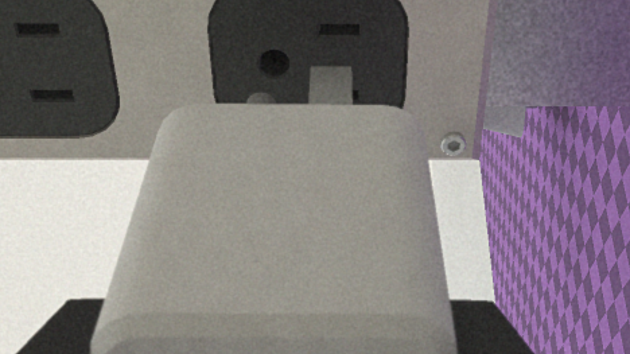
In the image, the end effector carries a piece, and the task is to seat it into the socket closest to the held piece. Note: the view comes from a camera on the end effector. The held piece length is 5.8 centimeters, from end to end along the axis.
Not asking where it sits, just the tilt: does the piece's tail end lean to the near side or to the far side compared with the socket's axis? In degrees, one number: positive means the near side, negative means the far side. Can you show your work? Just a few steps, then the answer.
Tip at [298, 103]
50 mm back along its center line: [280, 350]
If it were straight, that would be at [279, 350]
The difference has a component of 0.4 px to the near side
At about 6.18 px/mm, that's 0.4 / 6.18 = 0.1 mm
Its tail end leans asin(0.1 / 50) = 0° that way
So: 0
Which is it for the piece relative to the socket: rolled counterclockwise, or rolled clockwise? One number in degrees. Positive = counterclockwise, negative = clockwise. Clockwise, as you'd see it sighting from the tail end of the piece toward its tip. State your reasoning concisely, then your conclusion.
Across its tip, its midline runs from [247, 103] to [350, 104]
Matched to the socket, that would run from [247, 103] to [350, 103]
So it's rolled about 1° clockwise
So: -1
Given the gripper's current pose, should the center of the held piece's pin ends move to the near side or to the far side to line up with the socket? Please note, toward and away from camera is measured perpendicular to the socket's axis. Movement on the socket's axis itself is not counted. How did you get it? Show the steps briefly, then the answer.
Tip at [298, 103], socket at [309, 64]
Gap along the axis ≈ 10.8 mm
Pushed straight in, it lands at [301, 69]
Its miss has a component of 5.8 px to the far side
Scale that way ≈ 5.1 px/mm
Offset = 5.8 / 5.1 = 1.1 mm
So: near side
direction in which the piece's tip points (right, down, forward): [-0.01, -0.55, 0.83]
